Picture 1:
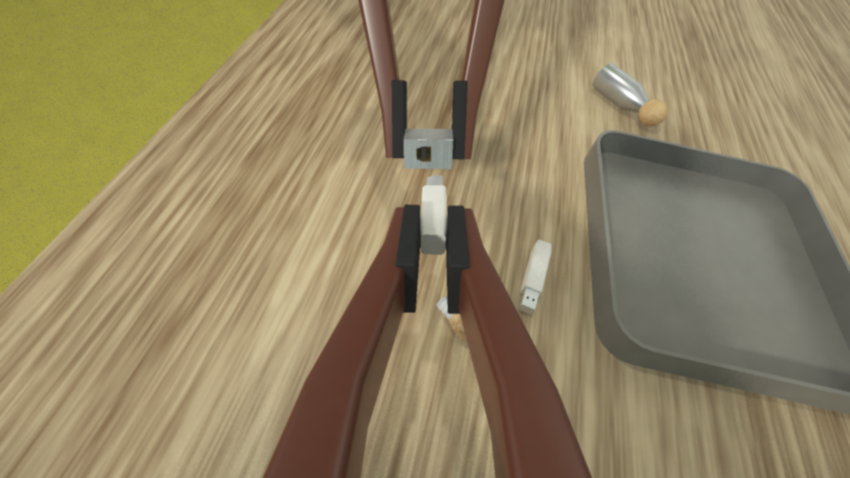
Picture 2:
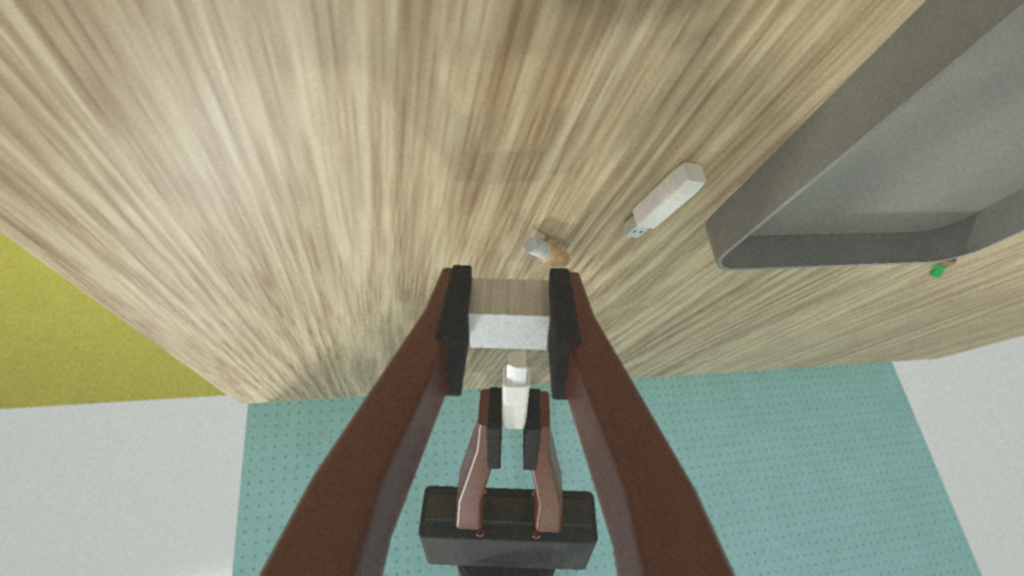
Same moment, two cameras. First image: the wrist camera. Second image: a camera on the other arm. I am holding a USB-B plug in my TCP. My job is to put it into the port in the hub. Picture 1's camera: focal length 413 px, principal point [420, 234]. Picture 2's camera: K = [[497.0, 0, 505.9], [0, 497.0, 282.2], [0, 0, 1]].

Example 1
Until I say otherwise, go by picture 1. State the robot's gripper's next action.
Tilt the USB-B plug's rear end 3 degrees nearer to the camera, pivoting on its leading end. Shift the USB-B plug 6.1 mm to the left and 4.8 mm nearer to the camera. Then guide it straight in.
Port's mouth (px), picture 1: [423, 154]
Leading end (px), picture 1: [434, 182]
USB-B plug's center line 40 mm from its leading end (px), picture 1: [433, 230]
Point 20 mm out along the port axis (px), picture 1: [422, 169]
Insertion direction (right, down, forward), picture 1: [0.04, -0.55, 0.84]
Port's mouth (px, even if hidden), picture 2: [502, 330]
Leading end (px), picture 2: [517, 359]
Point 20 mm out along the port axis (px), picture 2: [501, 364]
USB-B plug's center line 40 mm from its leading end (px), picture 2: [514, 408]
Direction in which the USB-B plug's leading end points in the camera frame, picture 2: [0.02, -0.67, -0.74]
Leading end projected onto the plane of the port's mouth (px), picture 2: [519, 319]
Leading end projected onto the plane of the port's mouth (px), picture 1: [434, 163]
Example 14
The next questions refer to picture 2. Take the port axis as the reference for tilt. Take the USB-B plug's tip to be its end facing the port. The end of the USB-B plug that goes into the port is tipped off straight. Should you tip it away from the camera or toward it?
away
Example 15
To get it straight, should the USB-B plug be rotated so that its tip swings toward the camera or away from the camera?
Away from the camera
